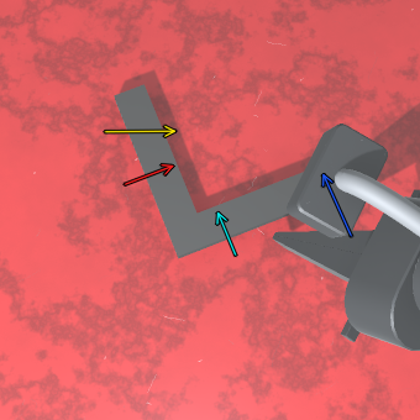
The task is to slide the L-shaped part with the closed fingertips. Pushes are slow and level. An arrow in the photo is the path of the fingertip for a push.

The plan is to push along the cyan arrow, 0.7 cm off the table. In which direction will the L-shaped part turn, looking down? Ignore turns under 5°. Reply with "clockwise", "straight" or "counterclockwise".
straight
